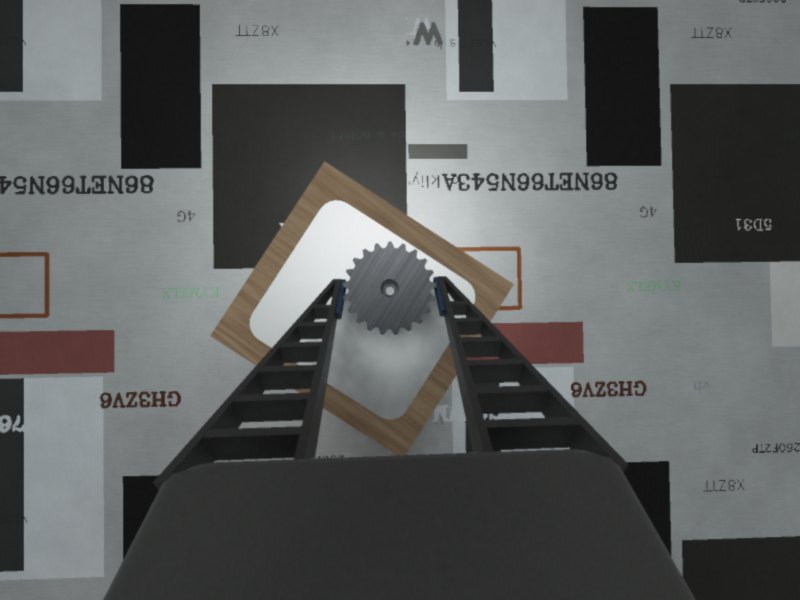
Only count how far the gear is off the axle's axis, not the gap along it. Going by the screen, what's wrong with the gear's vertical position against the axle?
It's high
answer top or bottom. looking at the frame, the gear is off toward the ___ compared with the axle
top
